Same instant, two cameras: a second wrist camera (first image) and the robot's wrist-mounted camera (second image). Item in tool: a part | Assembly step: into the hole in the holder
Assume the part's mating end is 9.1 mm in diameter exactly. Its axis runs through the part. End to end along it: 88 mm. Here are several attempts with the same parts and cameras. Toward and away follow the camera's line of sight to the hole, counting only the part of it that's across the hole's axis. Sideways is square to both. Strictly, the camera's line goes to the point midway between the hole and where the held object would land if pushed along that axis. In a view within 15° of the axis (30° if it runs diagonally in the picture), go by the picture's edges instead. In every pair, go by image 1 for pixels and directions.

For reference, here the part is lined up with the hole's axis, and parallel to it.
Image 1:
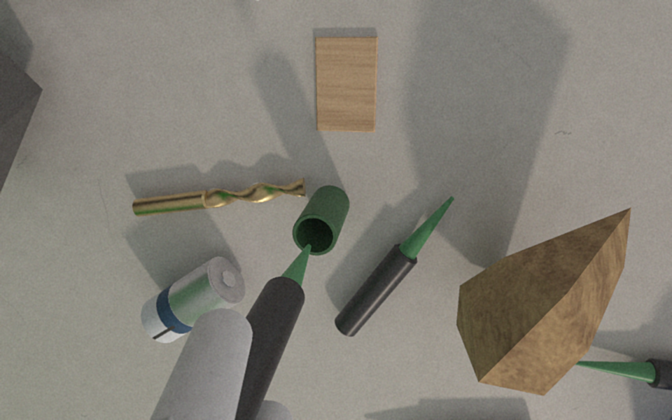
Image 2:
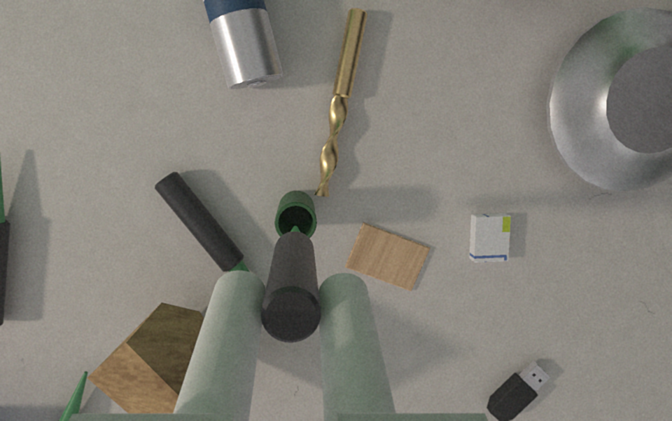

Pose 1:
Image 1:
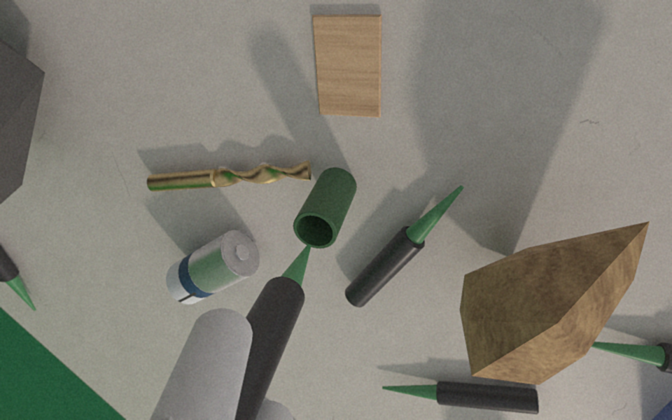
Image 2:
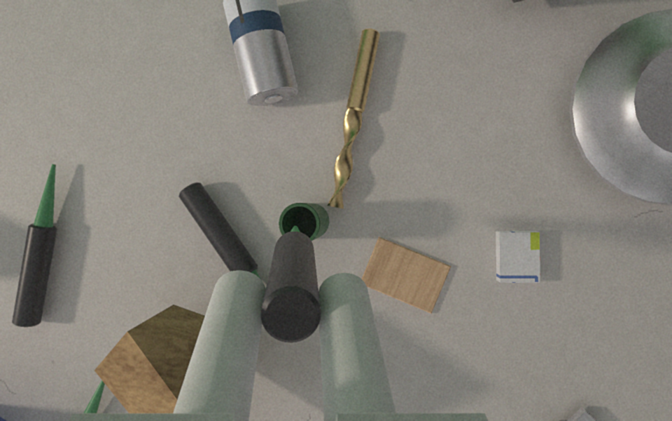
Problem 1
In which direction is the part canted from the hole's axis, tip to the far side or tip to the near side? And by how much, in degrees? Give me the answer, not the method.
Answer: far side, 14°
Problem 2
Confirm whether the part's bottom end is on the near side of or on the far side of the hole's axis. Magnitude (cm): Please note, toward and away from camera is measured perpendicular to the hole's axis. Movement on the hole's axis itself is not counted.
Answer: near side, 0.1 cm
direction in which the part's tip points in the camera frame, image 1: [0.17, -0.37, 0.91]

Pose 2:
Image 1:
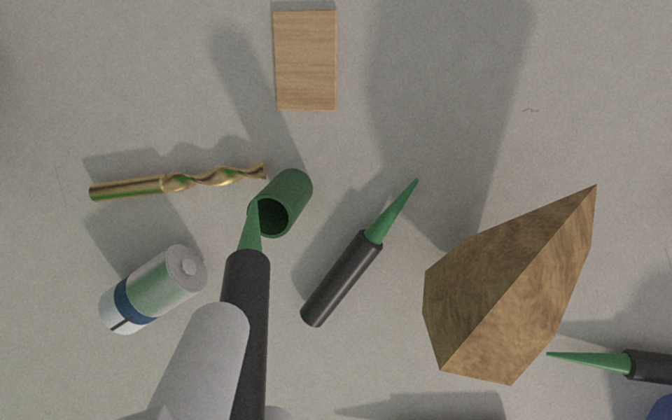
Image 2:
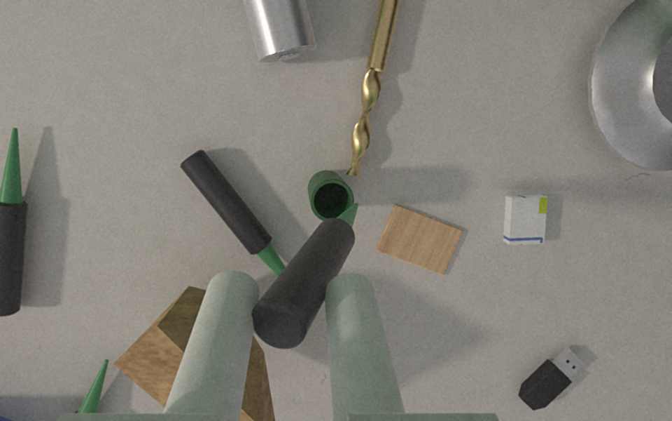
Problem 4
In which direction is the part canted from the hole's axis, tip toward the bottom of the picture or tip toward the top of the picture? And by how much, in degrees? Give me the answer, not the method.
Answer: up, 15°
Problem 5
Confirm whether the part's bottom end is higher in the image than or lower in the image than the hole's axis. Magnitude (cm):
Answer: higher, 0.9 cm
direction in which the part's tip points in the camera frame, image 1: [-0.09, -0.58, 0.81]
